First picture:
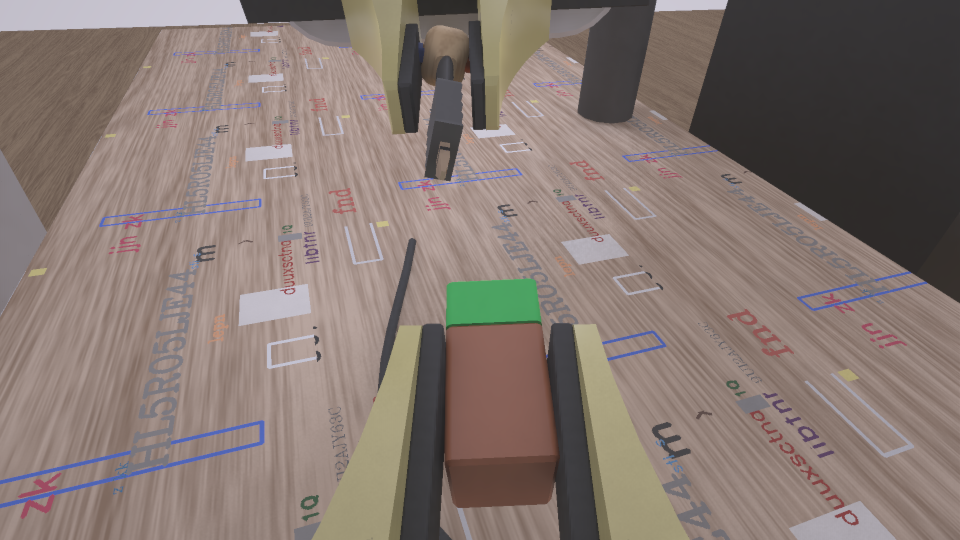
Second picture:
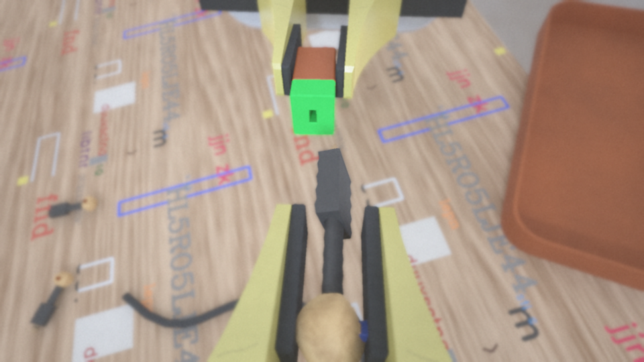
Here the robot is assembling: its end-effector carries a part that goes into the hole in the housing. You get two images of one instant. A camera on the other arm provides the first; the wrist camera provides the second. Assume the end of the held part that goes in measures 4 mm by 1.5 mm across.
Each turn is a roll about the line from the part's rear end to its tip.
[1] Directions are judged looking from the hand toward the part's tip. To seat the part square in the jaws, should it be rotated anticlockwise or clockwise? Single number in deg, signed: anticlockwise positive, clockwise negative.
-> -15
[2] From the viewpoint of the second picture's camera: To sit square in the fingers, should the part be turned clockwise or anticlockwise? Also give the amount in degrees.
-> 15° clockwise
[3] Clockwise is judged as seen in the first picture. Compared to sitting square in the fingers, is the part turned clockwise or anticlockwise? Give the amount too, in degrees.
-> 15° clockwise
